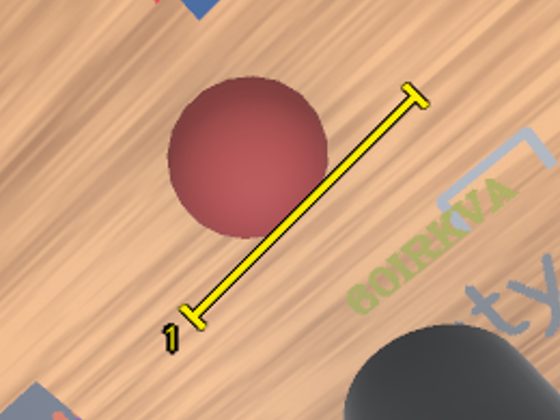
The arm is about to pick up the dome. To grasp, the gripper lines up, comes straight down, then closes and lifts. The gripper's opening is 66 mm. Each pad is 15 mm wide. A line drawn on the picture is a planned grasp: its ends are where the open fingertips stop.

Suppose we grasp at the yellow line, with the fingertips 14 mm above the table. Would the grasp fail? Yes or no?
Yes
